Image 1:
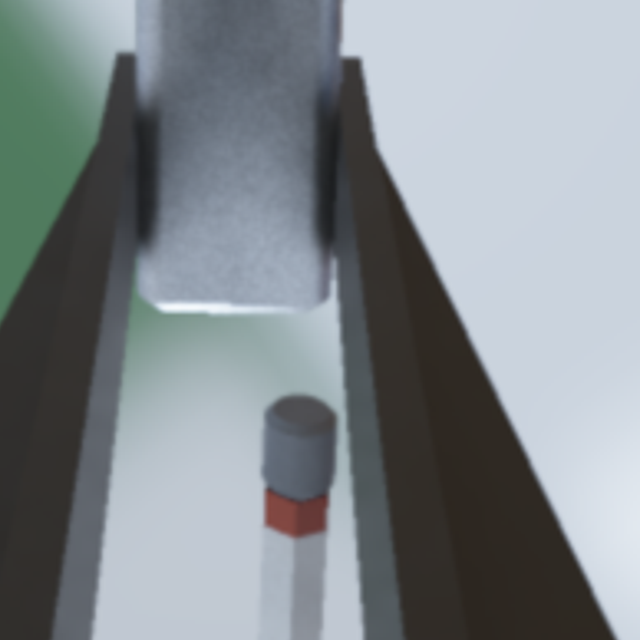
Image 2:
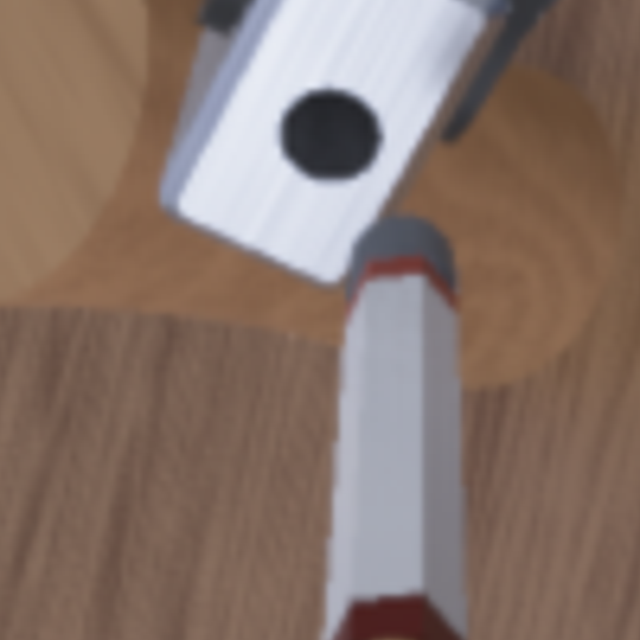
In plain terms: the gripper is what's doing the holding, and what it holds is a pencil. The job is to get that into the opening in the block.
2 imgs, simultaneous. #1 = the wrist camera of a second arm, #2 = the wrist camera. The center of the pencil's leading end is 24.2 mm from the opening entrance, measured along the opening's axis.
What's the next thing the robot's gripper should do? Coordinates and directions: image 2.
Tilt the pencil's back end 8 deg further from the camera, pivoting on its leading end. Shift the pencil 8 mm to the left. Then push it straight in.
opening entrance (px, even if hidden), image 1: (245, 225)
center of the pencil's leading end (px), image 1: (301, 409)
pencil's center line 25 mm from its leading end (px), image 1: (292, 588)
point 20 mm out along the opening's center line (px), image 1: (242, 364)
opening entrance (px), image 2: (330, 135)
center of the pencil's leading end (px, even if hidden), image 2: (402, 261)
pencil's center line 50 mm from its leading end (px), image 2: (397, 500)
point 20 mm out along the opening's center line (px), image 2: (314, 230)
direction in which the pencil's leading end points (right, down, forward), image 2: [0.00, -0.36, 0.93]
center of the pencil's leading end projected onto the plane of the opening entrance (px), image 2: (414, 144)
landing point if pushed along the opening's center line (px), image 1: (307, 240)

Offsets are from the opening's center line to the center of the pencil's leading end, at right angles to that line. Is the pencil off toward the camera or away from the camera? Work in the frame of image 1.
toward the camera

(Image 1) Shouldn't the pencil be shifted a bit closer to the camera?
No
